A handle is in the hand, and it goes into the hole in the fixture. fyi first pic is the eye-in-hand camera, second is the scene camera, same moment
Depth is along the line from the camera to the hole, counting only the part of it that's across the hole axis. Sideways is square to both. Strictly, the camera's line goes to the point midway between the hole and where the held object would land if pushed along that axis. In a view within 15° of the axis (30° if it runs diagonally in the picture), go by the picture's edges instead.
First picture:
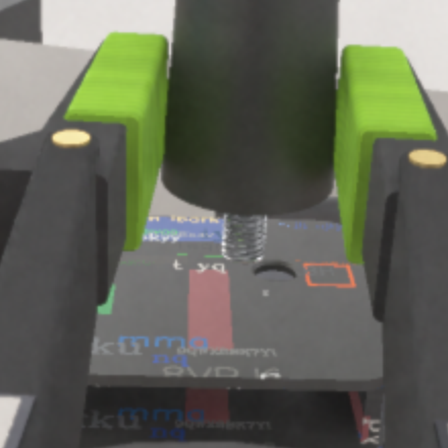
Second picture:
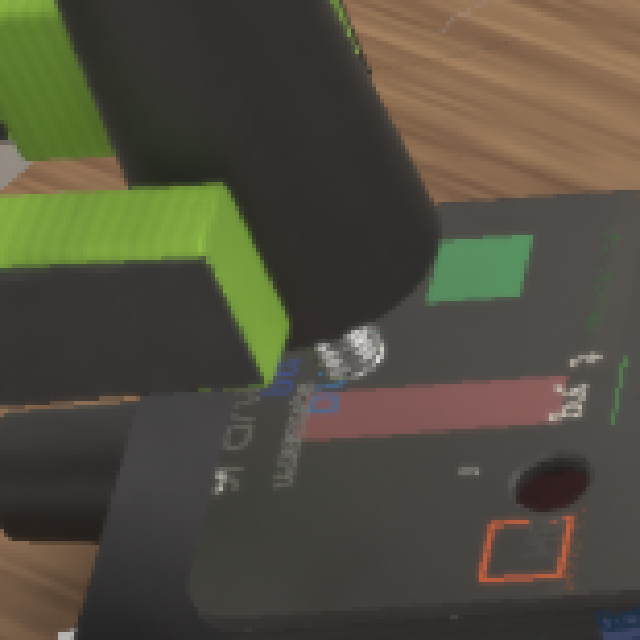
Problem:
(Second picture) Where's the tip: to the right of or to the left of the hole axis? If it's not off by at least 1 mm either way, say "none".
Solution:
left
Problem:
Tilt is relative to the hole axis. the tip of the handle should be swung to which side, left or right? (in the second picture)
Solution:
left
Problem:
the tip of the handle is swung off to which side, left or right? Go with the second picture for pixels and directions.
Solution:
right
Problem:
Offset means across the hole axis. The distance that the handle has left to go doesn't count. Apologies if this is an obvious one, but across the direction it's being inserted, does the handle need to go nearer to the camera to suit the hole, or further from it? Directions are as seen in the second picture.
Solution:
nearer
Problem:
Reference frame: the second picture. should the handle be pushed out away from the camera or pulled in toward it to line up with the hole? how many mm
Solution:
pulled in toward the camera, 15.6 mm
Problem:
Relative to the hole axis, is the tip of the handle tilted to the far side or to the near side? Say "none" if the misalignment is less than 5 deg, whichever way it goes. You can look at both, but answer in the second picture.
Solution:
none
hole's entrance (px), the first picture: (275, 270)
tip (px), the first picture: (243, 254)
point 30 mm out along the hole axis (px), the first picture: (284, 135)
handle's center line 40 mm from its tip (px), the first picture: (254, 46)
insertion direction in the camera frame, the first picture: [-0.05, 0.93, 0.36]
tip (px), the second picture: (351, 358)
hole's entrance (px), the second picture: (550, 481)
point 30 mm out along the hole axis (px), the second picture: (480, 290)
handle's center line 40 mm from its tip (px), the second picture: (232, 92)
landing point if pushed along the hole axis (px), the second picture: (385, 443)
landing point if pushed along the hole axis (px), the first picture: (239, 319)
